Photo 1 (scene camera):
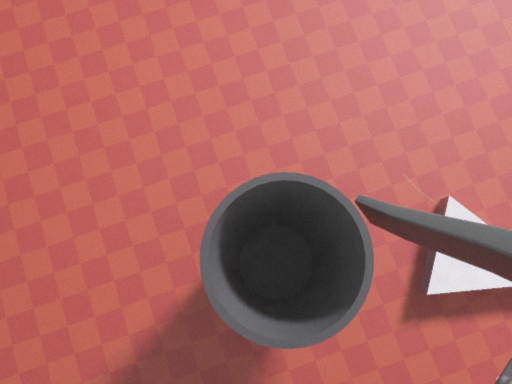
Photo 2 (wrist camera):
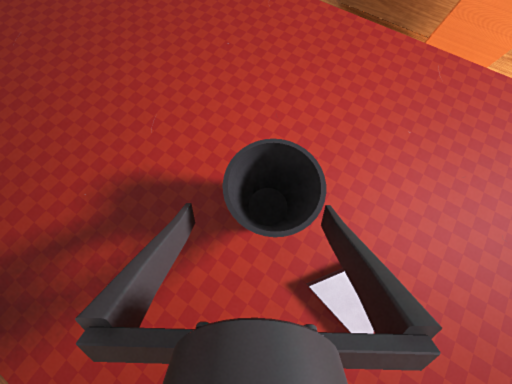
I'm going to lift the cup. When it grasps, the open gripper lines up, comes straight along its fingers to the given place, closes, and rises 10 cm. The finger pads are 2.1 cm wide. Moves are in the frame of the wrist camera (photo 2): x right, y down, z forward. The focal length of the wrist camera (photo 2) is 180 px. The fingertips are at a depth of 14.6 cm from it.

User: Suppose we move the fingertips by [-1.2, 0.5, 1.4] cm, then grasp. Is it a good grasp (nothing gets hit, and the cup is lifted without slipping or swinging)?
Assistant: No

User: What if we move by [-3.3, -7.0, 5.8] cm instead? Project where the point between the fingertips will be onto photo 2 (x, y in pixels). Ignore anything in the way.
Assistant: [228, 146]

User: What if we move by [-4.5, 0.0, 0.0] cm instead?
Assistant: [202, 214]
